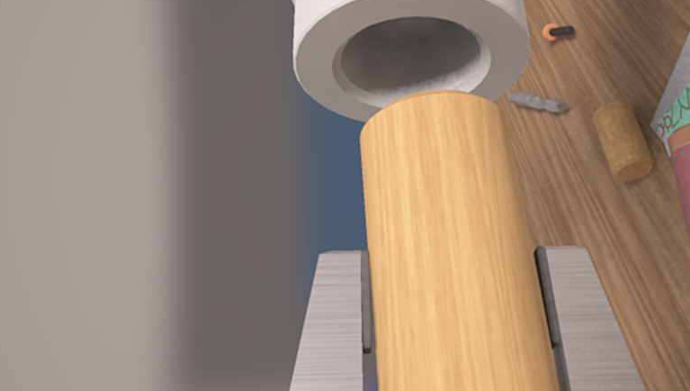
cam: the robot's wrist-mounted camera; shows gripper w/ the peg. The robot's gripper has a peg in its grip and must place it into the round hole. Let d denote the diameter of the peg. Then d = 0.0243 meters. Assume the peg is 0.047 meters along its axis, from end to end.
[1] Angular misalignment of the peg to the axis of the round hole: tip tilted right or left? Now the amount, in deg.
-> 3° left
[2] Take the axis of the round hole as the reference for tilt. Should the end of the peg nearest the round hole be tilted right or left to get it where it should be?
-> right
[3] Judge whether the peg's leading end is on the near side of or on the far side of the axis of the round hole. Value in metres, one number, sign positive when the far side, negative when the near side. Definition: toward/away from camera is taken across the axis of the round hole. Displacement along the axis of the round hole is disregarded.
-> 0.000
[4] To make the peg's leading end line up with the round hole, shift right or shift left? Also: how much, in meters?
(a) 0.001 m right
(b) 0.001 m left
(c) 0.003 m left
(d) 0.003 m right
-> c
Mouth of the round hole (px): (411, 68)
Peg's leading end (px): (432, 124)
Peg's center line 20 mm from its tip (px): (447, 236)
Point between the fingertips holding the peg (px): (451, 252)
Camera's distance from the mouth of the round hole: 10.9 cm
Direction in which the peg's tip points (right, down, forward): [-0.07, -0.90, 0.43]
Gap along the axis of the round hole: 0.011 m
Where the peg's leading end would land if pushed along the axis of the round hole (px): (427, 68)
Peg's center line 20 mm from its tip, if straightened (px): (440, 237)
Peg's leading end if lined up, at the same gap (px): (414, 124)
